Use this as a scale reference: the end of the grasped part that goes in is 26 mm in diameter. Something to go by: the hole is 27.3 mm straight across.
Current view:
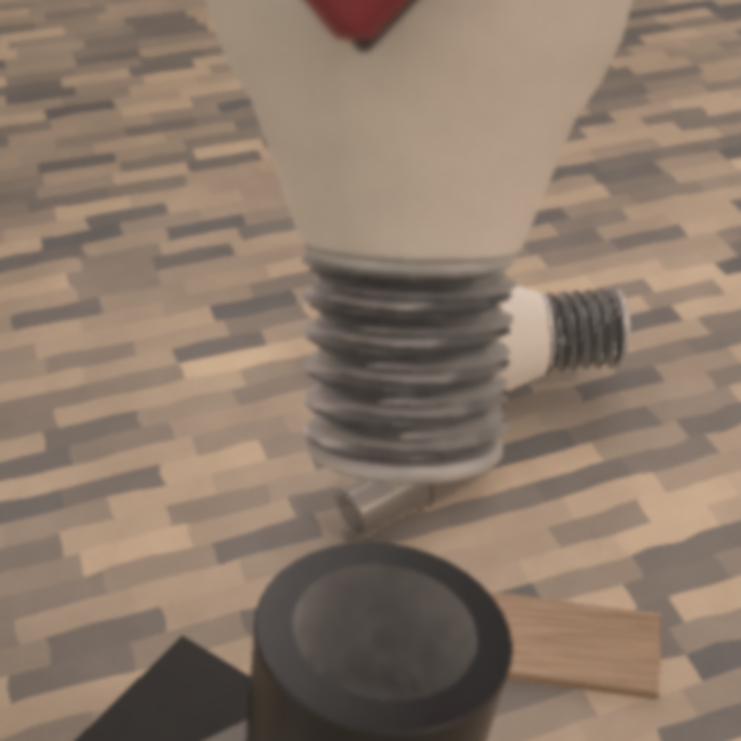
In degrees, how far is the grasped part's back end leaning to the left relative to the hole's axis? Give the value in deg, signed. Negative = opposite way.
8
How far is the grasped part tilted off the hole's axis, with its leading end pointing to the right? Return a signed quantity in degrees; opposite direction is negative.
8
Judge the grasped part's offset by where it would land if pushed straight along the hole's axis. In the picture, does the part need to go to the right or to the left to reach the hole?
It needs to go to the right.
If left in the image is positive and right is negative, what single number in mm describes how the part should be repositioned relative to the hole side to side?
-2 mm
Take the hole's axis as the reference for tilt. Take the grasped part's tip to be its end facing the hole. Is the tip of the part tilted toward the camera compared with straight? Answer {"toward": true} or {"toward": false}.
{"toward": true}
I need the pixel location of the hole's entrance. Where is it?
[386, 628]
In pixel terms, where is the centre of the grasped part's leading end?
[404, 452]
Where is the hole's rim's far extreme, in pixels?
[397, 566]
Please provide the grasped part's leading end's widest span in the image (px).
184
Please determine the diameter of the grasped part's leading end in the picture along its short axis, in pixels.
59
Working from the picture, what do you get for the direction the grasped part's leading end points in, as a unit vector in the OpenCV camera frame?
[-0.04, 0.91, 0.40]
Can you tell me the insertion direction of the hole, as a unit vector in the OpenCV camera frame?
[-0.17, 0.73, 0.66]
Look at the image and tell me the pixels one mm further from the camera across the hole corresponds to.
4.9
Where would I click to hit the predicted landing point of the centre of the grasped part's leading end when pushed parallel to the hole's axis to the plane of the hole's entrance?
[373, 624]
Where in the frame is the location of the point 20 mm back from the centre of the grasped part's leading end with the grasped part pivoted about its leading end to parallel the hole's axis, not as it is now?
[429, 314]
